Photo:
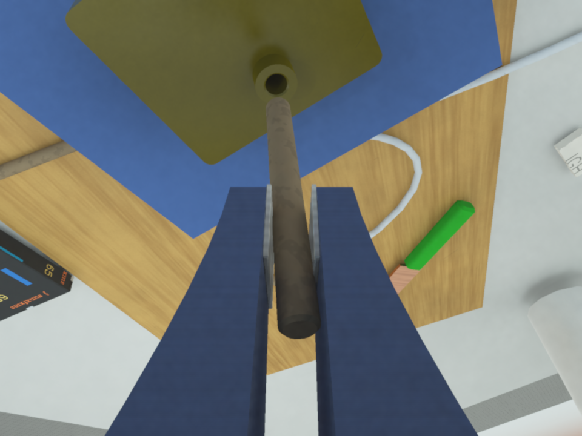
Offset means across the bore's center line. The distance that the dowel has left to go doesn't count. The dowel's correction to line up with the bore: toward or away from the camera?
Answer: Away

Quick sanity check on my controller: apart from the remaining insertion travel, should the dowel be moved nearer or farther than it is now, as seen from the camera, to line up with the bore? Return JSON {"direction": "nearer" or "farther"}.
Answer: {"direction": "farther"}

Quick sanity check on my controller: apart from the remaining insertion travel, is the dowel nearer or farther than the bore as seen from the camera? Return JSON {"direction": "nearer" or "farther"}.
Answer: {"direction": "nearer"}

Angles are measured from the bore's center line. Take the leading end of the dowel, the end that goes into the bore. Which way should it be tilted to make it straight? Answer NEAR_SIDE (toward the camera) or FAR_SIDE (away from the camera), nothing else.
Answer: NEAR_SIDE

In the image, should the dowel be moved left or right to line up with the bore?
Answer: Right

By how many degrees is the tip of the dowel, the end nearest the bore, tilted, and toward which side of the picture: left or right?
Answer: 5.5° to the right

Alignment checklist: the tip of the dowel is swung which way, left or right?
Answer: right
